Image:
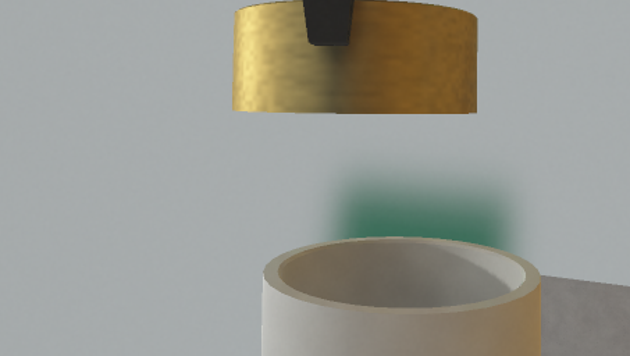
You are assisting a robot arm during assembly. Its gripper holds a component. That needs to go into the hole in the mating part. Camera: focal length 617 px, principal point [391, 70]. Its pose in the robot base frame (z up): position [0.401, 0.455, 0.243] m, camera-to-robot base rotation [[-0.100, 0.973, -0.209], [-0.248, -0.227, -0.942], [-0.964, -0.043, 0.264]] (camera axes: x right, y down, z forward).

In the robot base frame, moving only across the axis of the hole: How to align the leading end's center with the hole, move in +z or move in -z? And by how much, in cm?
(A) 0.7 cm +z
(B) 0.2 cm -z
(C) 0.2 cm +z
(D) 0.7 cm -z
D
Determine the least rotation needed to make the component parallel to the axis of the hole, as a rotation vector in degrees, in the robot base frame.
[0, 0, 0]
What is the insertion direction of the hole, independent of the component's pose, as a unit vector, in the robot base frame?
[0.98, -0.18, -0.04]
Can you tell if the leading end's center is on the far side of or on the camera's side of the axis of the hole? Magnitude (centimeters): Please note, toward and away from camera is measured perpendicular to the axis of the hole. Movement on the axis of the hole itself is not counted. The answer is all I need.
0.4 cm to the camera's side
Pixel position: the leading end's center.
[355, 111]
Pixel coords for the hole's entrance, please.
[401, 266]
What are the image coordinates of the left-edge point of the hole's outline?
[282, 266]
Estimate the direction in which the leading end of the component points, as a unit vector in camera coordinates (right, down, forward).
[-0.01, 1.00, -0.05]
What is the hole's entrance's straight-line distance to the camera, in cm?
11.5 cm
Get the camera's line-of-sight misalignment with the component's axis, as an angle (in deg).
88.9
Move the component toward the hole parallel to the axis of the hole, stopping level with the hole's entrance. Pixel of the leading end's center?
[353, 273]
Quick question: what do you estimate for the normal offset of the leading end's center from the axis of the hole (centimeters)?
0.9
